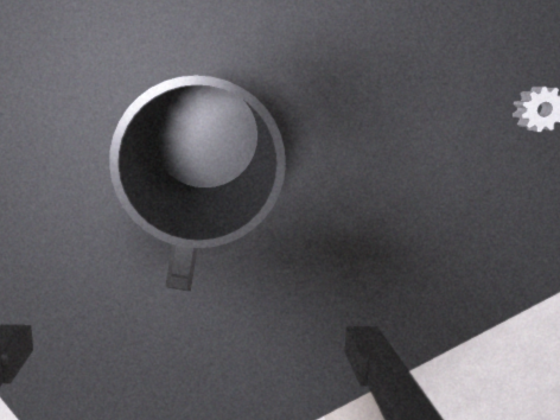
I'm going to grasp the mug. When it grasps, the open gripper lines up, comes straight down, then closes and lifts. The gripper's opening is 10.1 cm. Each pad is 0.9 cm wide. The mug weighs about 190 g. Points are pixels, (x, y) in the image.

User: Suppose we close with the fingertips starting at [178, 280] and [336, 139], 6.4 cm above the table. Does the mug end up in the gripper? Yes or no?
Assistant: No
